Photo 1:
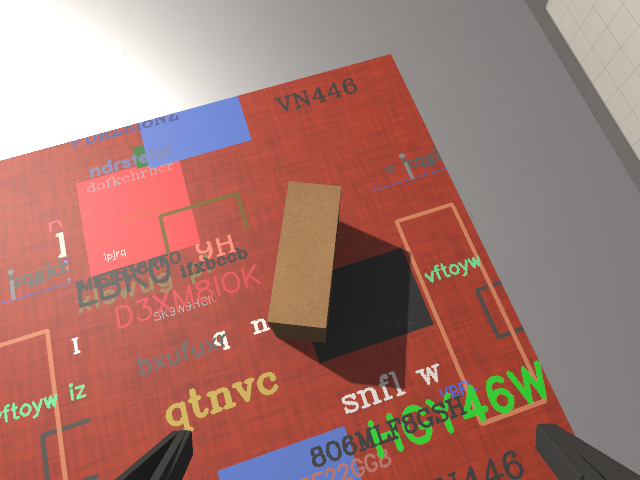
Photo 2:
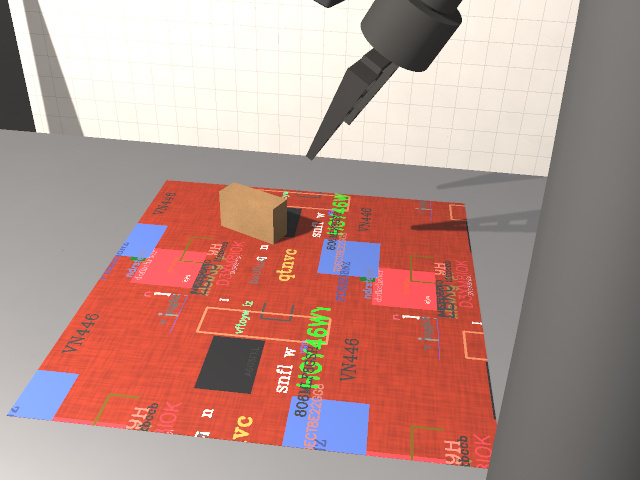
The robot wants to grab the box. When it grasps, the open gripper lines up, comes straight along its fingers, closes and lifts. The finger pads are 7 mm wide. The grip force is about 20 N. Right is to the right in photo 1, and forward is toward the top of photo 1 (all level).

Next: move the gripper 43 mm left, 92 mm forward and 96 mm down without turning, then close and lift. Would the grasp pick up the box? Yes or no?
Yes

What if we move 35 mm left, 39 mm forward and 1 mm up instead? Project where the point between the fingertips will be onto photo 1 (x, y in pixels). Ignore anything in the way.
[237, 290]

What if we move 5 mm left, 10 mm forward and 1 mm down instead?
[345, 396]

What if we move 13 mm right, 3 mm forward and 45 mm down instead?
[392, 424]

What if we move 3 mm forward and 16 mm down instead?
[360, 426]

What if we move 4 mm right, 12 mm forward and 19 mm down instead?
[370, 392]

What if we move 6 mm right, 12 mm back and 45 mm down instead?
[373, 473]

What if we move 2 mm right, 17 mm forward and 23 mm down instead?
[363, 376]
